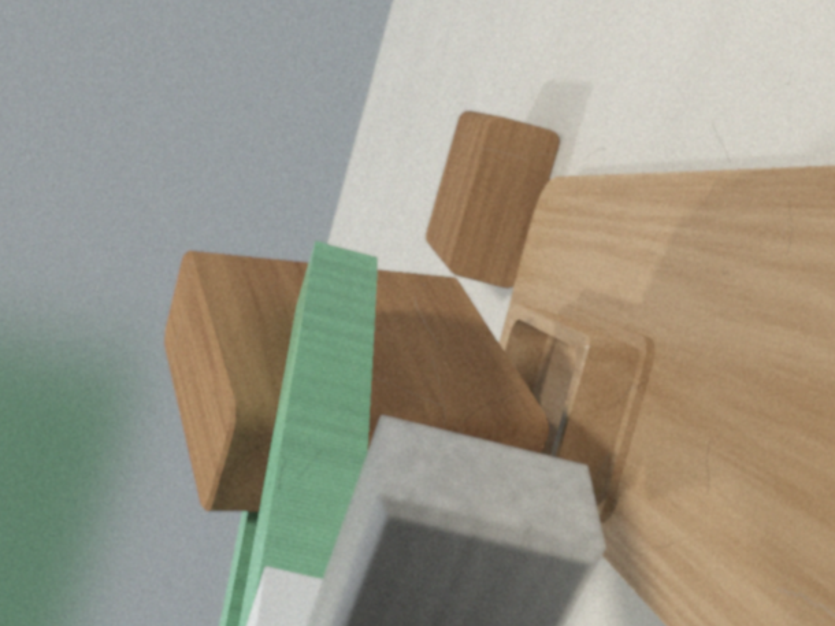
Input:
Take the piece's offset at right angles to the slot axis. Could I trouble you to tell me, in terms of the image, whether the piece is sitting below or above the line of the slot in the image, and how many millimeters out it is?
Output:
Below, 1.7 mm

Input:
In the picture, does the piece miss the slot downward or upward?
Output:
It misses downward in the picture.

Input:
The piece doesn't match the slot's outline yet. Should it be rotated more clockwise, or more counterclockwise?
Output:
It should be rotated more counterclockwise.

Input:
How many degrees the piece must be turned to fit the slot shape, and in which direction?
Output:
26° counterclockwise

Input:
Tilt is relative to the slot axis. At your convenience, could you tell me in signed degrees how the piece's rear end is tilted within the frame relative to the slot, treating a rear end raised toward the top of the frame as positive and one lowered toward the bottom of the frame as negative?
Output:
-9°

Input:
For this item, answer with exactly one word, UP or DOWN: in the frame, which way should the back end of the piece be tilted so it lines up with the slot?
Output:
UP

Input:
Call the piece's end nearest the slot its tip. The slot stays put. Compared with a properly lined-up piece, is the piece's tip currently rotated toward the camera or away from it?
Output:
The tip is rotated 16° away from the camera.

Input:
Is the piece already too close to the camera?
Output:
Yes

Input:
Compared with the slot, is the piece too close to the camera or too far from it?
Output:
Too close
